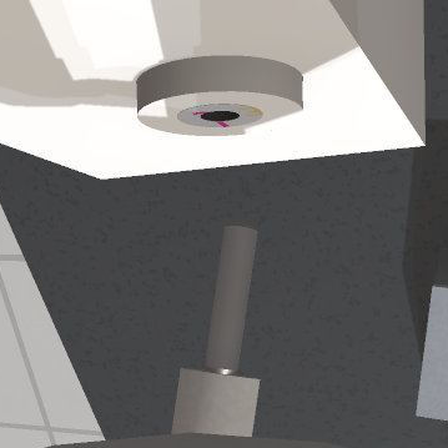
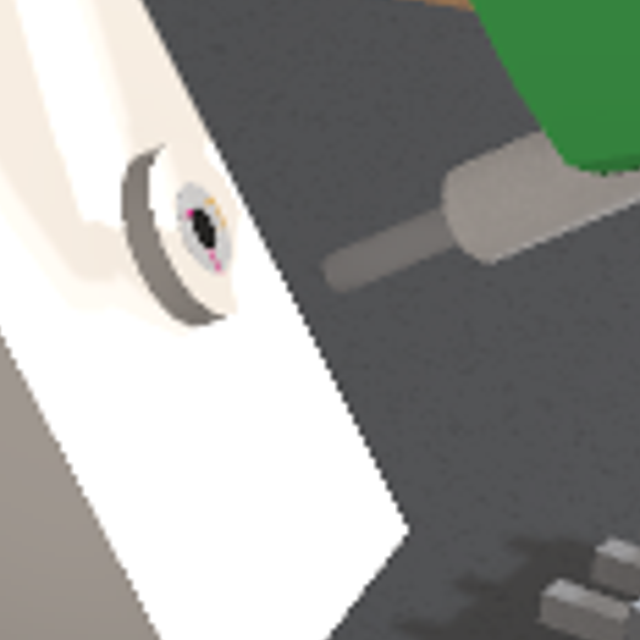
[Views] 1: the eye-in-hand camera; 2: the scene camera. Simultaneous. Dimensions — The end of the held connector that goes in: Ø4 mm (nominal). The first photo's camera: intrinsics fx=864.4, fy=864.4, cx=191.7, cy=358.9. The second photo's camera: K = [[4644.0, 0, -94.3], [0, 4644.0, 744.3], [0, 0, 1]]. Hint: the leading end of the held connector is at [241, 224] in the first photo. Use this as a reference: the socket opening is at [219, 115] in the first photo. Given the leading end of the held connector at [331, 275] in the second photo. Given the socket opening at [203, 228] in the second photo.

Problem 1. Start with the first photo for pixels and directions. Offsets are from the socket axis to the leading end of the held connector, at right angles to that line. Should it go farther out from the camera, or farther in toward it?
Farther in toward the camera, 8.6 mm.
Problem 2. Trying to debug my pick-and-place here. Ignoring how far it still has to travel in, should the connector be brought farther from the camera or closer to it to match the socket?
Closer
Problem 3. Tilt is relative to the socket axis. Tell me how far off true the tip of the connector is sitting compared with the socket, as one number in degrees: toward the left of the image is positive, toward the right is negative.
-9°
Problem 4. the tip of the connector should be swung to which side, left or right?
left
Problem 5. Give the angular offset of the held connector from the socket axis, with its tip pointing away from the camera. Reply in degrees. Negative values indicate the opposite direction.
1
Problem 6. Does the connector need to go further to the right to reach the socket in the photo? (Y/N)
N
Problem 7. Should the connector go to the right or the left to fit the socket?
It should go to the left.
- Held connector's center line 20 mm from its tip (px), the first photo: [217, 389]
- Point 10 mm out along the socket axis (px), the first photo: [221, 207]
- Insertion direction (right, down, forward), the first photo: [-0.02, -1.00, -0.01]
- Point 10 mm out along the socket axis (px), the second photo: [288, 194]
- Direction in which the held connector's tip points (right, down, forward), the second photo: [-0.69, 0.25, 0.68]
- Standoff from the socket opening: 10.7 mm
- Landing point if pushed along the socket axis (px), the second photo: [240, 310]
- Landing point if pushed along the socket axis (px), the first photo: [240, 134]
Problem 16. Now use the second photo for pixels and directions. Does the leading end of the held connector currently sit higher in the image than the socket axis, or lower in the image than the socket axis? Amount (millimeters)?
Lower, 8.8 mm
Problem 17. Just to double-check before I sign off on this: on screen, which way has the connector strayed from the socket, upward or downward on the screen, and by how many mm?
Downward, 8.8 mm
